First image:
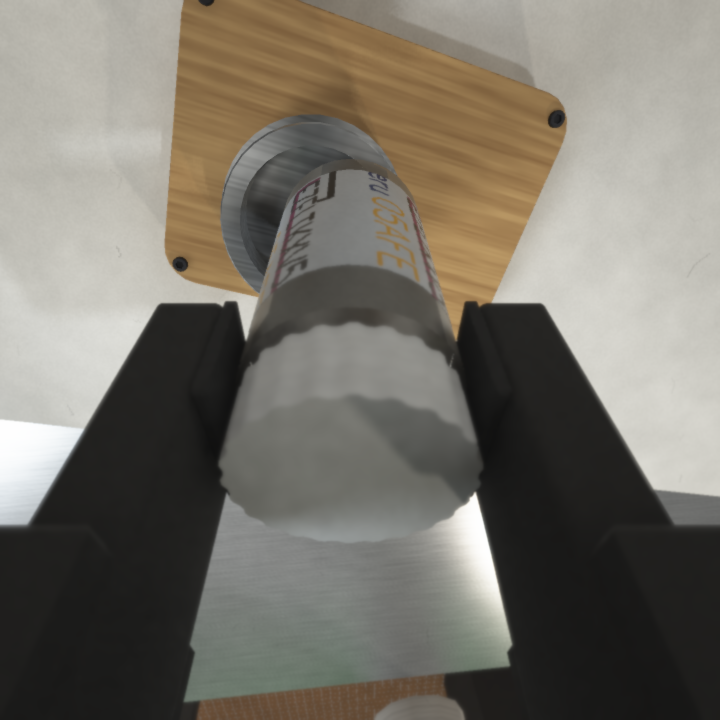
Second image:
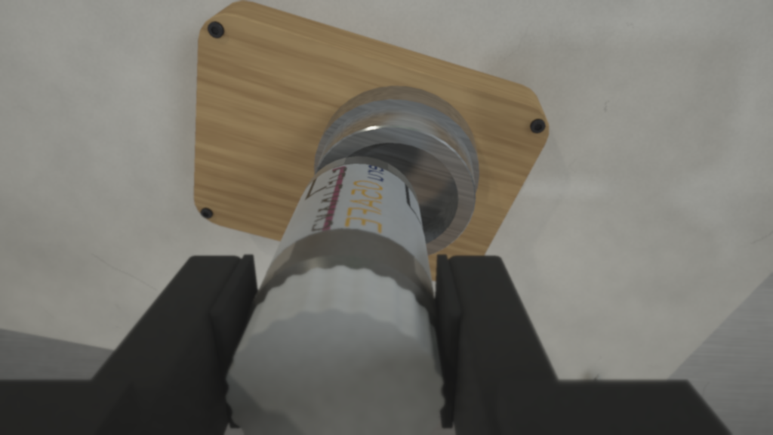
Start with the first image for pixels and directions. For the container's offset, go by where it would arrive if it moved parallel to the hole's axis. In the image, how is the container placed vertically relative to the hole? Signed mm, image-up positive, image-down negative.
+0.8 mm
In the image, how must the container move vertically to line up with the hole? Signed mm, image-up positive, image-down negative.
-0.8 mm
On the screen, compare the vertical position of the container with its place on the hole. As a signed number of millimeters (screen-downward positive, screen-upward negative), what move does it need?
+0.8 mm
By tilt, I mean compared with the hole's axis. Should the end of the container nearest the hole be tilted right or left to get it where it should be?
left
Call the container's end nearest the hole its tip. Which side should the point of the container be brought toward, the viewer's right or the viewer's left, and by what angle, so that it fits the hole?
The viewer's left, 4°
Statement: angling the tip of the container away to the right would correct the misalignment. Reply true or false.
false
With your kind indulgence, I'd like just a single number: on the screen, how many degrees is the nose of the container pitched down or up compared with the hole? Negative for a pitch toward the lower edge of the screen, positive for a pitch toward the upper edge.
+14°
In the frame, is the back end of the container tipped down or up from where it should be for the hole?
down
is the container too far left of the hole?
no
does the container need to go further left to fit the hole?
yes
